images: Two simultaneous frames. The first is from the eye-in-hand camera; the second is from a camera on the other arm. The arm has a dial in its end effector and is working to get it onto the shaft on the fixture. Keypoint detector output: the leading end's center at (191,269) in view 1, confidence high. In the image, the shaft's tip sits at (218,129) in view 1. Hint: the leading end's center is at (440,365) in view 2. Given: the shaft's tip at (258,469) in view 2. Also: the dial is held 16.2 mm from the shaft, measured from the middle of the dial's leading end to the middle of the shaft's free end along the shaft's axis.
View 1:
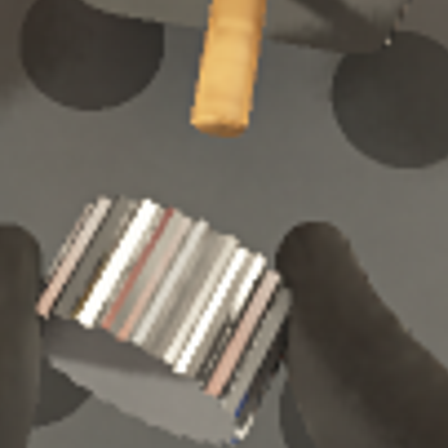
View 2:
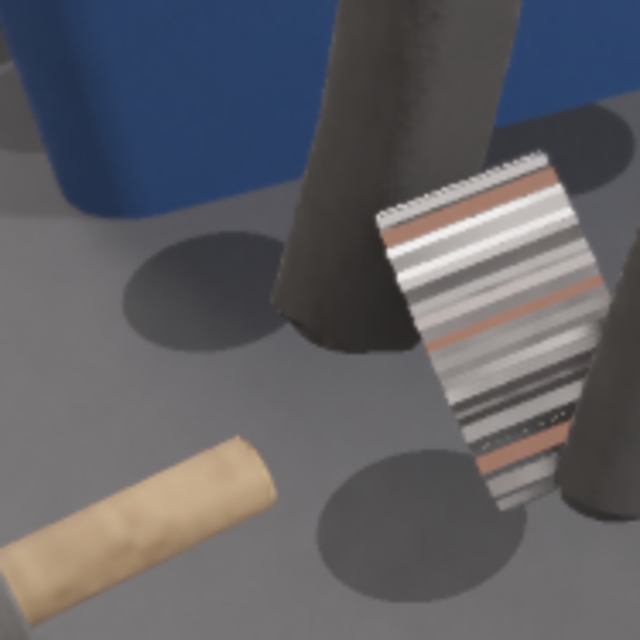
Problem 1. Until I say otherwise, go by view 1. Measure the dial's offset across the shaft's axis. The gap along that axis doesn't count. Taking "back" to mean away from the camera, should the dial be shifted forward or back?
back

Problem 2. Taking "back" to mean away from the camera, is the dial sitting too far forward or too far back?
too far forward

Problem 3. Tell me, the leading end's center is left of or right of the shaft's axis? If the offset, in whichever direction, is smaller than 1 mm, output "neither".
neither

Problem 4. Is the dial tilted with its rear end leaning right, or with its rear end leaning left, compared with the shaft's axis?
Left

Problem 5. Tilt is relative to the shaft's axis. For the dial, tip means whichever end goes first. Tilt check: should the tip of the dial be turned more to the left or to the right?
left

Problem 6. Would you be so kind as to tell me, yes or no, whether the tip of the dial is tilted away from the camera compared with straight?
Yes

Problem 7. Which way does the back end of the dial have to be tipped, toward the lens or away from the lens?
Away from the lens

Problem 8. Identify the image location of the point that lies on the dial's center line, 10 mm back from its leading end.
(147,349)

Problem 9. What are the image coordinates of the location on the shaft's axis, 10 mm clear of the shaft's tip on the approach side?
(203,217)

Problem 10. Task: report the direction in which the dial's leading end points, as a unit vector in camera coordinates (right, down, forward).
[0.48, -0.83, 0.29]

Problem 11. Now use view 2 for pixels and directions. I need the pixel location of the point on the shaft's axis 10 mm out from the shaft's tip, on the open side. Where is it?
(373,413)

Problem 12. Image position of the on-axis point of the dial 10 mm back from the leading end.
(557,318)

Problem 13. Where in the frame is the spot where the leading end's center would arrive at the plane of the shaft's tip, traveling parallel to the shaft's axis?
(255,454)

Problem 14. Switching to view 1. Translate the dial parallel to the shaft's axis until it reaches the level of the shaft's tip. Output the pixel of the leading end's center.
(216,123)
